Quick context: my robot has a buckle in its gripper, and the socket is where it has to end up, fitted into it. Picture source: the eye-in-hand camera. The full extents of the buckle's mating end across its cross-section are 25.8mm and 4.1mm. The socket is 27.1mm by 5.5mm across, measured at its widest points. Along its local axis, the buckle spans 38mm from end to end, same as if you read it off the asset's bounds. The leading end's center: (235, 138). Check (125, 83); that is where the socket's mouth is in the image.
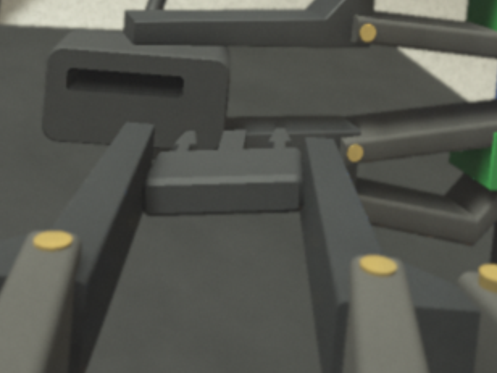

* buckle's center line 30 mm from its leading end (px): (225, 183)
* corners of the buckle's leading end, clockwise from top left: (184, 131), (285, 128), (286, 146), (185, 149)
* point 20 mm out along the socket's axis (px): (113, 108)
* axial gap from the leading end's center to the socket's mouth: 7 mm
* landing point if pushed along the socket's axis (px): (235, 129)
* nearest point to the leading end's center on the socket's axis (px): (121, 91)
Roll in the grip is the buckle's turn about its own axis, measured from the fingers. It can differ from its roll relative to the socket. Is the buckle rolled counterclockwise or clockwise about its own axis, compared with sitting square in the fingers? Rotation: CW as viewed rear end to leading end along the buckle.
counterclockwise
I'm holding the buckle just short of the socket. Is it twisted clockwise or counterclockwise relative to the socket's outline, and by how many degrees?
Counterclockwise, 7 degrees.
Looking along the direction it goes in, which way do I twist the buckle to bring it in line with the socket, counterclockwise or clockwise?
Twist it 7° clockwise.
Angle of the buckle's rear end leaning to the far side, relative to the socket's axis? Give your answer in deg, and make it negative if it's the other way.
-2
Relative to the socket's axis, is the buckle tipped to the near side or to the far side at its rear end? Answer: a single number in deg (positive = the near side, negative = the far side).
2
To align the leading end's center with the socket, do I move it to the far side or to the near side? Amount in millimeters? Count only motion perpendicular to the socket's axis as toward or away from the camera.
near side, 6 mm
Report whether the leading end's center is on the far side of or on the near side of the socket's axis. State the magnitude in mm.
far side, 6 mm
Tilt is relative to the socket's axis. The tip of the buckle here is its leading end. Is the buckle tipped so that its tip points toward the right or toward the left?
Its tip points toward the right.
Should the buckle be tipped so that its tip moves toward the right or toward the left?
Its tip should move toward the left.
